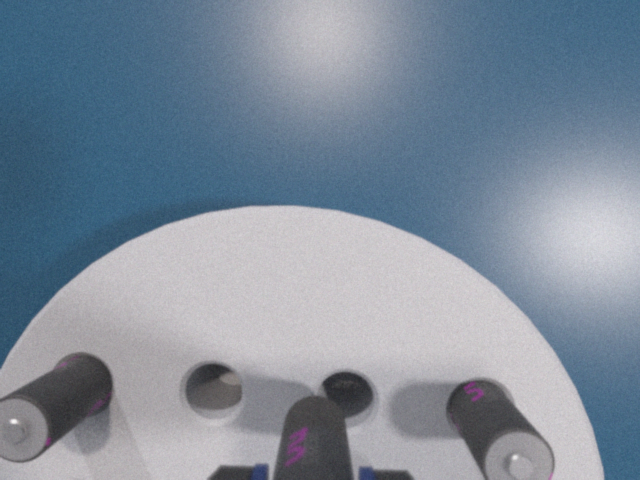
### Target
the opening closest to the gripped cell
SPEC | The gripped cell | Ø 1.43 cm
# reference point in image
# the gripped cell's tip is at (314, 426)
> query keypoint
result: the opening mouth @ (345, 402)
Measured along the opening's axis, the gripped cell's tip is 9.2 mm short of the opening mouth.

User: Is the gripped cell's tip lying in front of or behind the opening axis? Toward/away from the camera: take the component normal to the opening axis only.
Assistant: behind

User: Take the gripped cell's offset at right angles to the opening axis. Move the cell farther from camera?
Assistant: No

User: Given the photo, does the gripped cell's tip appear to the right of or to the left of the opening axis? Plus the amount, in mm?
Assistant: left, 7 mm

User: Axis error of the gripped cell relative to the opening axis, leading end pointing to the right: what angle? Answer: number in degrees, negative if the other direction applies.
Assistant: -2

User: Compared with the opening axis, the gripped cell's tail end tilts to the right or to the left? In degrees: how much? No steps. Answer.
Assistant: right, 2 deg

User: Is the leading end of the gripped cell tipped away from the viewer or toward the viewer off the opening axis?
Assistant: away
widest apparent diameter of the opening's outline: 59 px
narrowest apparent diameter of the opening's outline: 57 px
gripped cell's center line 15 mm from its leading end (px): (314, 453)
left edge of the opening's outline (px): (315, 400)
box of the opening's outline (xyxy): [315, 373, 374, 430]
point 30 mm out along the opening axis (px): (347, 467)
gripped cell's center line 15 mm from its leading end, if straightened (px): (310, 460)
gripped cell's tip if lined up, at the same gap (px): (345, 418)
